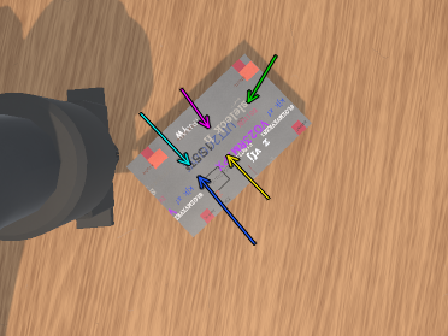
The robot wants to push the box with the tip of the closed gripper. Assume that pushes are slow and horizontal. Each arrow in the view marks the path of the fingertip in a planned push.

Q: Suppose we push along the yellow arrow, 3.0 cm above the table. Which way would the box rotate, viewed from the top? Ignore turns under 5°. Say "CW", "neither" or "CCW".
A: neither
